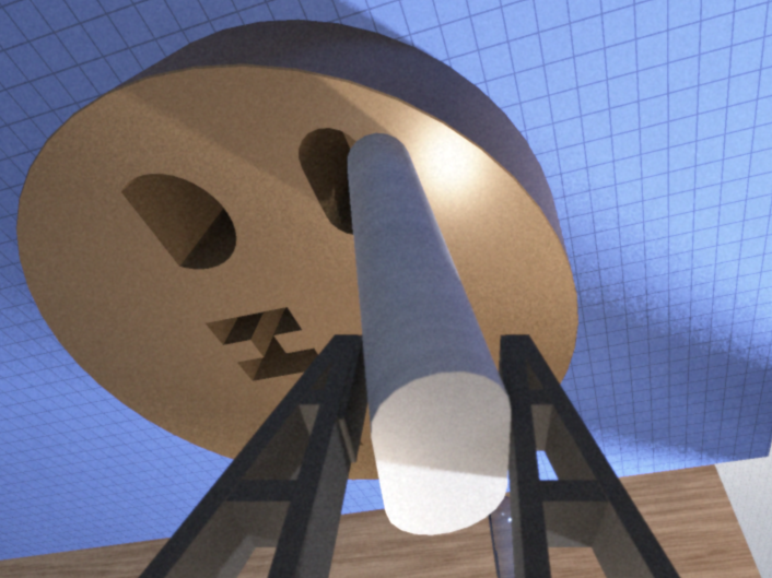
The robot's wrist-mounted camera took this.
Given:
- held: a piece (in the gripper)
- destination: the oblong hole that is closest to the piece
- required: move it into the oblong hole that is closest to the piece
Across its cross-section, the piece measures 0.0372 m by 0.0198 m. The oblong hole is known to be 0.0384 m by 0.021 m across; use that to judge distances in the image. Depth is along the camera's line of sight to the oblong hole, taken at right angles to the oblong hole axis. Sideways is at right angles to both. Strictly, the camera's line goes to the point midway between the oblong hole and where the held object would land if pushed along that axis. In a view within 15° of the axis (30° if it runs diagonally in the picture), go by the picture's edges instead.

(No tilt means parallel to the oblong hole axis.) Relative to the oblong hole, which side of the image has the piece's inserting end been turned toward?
Left
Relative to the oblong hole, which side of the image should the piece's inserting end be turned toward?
Right
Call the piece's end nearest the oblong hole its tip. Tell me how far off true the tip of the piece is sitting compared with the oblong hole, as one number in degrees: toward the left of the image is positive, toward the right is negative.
10°
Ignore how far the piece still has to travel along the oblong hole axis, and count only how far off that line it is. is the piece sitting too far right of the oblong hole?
yes
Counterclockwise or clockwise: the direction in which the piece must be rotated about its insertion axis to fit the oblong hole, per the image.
counterclockwise
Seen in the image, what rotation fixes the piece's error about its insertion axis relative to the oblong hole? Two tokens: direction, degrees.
anticlockwise 14
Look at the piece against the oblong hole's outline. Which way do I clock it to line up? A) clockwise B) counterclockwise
B
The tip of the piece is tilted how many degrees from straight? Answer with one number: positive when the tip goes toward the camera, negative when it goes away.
-11°
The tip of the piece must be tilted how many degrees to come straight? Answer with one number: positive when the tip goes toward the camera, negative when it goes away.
+11°
